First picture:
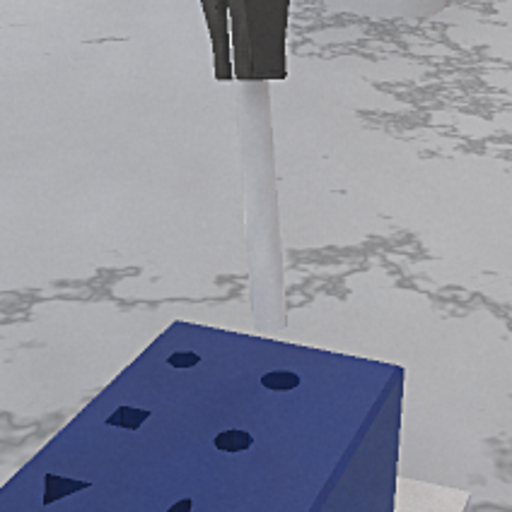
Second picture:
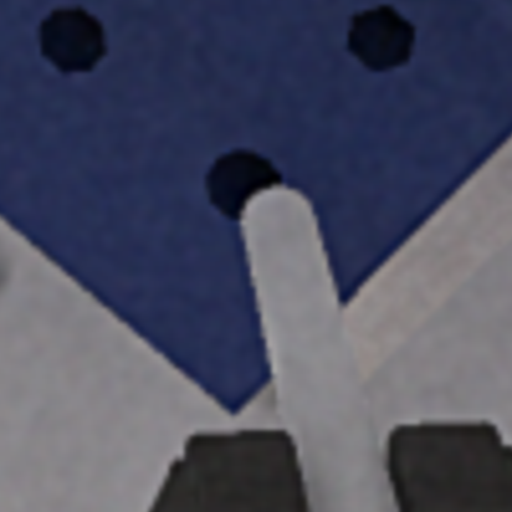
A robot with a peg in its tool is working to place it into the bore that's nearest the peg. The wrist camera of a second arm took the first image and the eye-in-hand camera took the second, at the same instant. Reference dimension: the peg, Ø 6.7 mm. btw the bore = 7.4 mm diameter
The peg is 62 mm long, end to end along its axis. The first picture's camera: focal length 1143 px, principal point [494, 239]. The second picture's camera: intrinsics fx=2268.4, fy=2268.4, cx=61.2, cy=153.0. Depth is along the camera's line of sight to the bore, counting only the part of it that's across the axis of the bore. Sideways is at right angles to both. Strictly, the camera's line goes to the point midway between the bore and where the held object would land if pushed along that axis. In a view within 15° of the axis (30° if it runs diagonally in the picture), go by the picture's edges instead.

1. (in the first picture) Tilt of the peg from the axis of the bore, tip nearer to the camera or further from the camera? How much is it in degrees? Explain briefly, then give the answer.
If it were straight, the peg would be seen about 60° from end-on
It's seen about 77° from end-on
Its tail end leans 77 - 60 = 17° further from the camera, so its tip points nearer to the camera
Answer: 17° nearer

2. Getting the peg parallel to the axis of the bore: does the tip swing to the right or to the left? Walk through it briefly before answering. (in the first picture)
Tip at [270, 327]
30 mm back along its center line: [258, 175]
If it were straight, that would be at [272, 186]
The difference has a component of 15.2 px to the left
At about 5.41 px/mm, that's 15.2 / 5.41 = 2.8 mm
Its tail end leans asin(2.8 / 30) = 5° that way, so its tip points to the right
Answer: left

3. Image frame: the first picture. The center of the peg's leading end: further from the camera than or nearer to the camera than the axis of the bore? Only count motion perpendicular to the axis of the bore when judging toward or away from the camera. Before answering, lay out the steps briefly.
The first picture: tip at [270, 327], bore at [280, 379]
The second picture: tip at [277, 220], bore at [244, 187]
Let g be the gap along the axis, d the offset away from the first picture's camera, and s the offset to the right in the first picture
s ≈ -2.2 mm
In the first picture it looks 10.3 mm out along the axis: 0.85 g + 0.53 d = 10.3
In the second picture it looks 4.3 mm across the axis (right is positive): 0.98 d + 0.2 s = 4.3
Solving: g = 9.1 mm, d = 4.8 mm
Answer: further
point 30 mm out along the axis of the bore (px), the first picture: [283, 242]
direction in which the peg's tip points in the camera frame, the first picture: [0.05, 0.99, 0.17]
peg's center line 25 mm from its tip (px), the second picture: [306, 336]
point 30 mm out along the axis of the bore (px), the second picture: [166, 315]
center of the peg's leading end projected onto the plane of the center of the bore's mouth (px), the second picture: [297, 184]
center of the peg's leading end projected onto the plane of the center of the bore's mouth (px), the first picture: [269, 367]

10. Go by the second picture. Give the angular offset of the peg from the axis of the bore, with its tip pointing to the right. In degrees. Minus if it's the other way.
-15

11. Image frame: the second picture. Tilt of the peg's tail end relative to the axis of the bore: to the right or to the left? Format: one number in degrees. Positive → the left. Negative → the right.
-15
